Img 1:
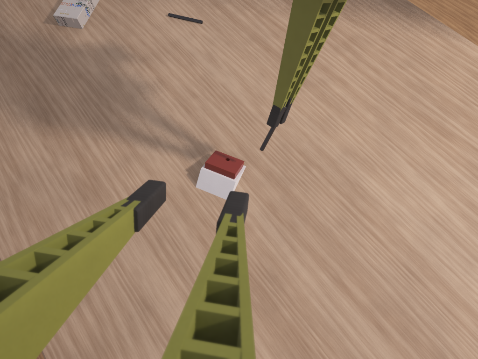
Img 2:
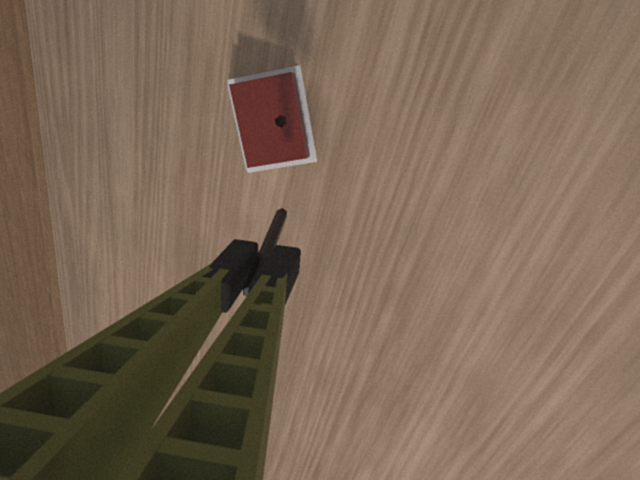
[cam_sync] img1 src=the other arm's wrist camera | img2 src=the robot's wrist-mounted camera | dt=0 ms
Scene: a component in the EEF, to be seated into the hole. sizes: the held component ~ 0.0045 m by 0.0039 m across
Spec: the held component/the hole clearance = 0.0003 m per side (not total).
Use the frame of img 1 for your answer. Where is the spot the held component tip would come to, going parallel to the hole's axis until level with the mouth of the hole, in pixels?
(255, 170)

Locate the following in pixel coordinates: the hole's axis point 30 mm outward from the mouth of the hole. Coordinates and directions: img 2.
(260, 124)

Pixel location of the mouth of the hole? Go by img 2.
(280, 121)

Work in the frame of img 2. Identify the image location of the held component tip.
(282, 213)

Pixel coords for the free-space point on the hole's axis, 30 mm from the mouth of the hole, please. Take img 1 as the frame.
(232, 136)

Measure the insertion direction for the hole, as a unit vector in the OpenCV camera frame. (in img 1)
[-0.18, 0.76, 0.63]

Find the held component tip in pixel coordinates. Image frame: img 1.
(261, 149)

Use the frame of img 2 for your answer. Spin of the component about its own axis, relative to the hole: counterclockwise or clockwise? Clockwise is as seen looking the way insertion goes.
clockwise

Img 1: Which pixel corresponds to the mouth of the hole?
(227, 159)

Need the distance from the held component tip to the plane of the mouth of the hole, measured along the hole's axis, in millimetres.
26.6 mm

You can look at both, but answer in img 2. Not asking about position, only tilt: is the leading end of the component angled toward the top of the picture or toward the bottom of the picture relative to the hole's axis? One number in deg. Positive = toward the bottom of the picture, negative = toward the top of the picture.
-10

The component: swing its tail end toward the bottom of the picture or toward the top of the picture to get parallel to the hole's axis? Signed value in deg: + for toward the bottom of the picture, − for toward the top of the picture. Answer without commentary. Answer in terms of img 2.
-10

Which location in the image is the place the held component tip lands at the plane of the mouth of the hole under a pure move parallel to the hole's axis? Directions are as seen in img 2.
(296, 198)

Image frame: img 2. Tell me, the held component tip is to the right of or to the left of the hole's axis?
right

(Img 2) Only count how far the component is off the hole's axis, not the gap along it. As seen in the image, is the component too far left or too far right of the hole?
Too far right

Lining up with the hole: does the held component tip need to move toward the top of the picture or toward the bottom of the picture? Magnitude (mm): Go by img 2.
up, 32.7 mm

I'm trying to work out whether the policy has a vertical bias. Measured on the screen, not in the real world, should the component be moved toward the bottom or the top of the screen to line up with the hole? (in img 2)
Top
